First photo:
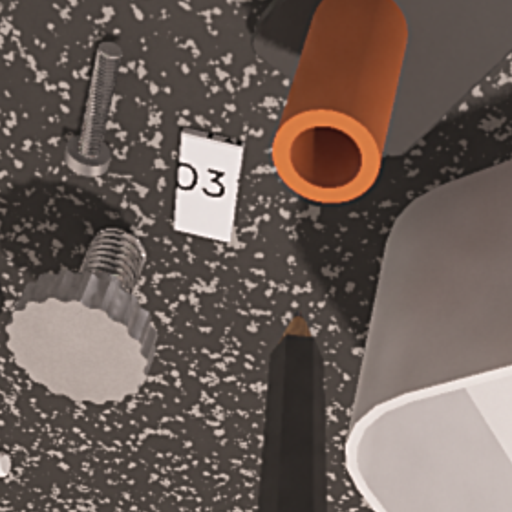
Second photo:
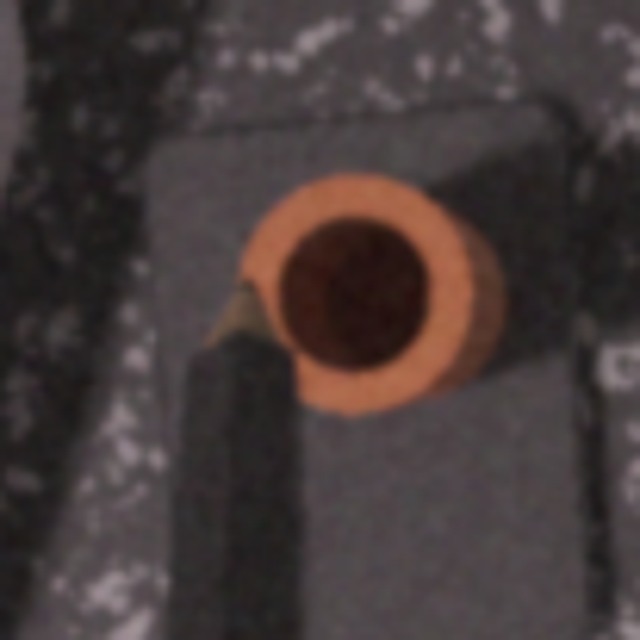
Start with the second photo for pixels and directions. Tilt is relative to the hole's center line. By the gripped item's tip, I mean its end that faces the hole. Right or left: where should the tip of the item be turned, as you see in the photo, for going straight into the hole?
right
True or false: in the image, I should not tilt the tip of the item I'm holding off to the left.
True
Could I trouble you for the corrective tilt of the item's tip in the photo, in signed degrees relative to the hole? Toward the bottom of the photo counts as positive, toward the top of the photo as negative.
+23°
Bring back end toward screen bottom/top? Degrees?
Toward screen top, 23°
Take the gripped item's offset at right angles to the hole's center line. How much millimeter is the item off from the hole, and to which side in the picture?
2.8 mm to the left
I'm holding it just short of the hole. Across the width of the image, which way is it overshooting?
To the left.
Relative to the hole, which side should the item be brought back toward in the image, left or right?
Right
